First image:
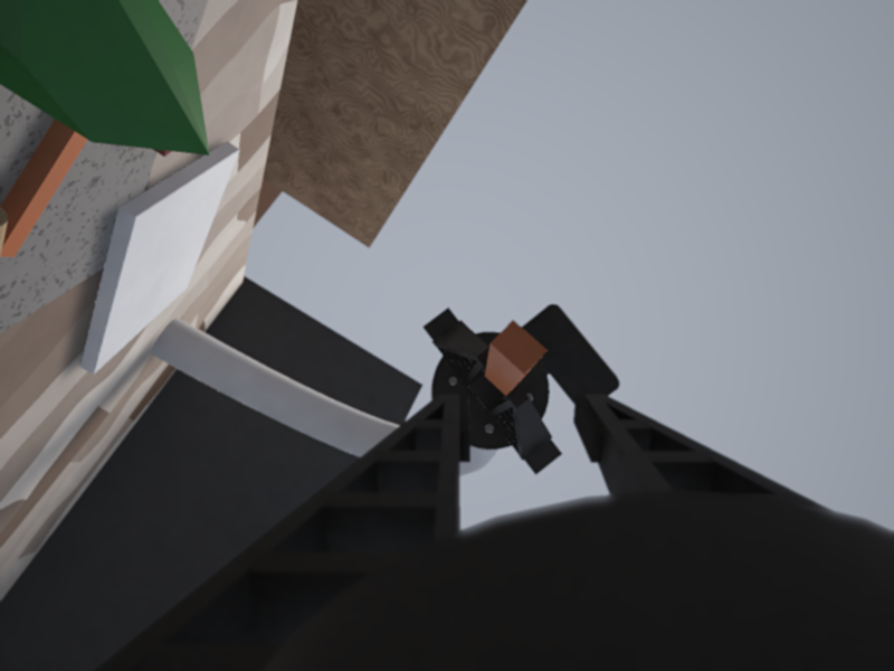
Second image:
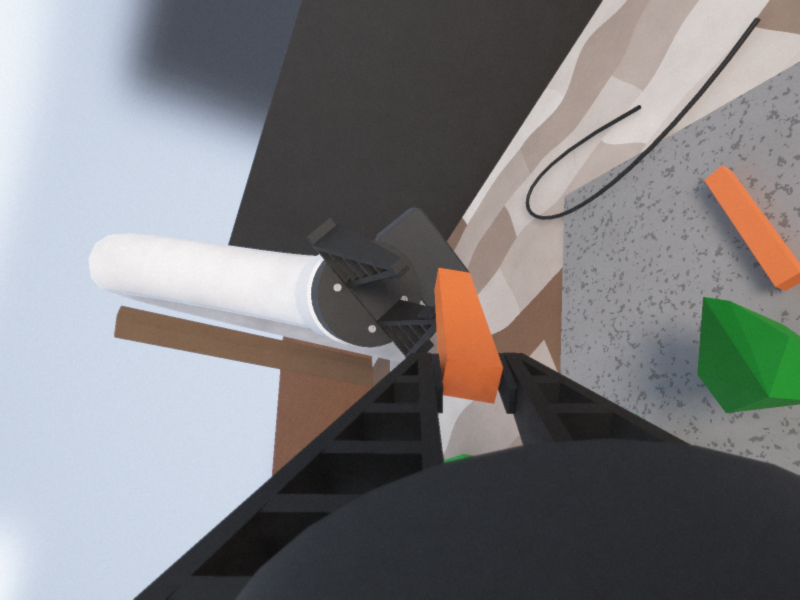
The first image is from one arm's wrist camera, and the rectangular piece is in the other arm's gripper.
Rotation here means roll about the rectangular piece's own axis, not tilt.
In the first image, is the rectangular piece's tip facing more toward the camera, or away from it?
toward
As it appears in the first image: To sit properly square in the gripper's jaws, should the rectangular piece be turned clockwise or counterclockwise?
clockwise
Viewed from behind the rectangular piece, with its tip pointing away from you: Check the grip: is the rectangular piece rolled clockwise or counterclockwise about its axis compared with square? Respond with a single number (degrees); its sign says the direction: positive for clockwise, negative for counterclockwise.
+9.3
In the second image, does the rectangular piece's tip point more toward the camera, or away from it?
away
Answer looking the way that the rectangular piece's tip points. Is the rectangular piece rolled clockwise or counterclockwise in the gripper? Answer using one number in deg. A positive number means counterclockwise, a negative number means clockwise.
-9.3
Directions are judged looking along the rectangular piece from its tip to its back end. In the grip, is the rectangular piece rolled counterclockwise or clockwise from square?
counterclockwise
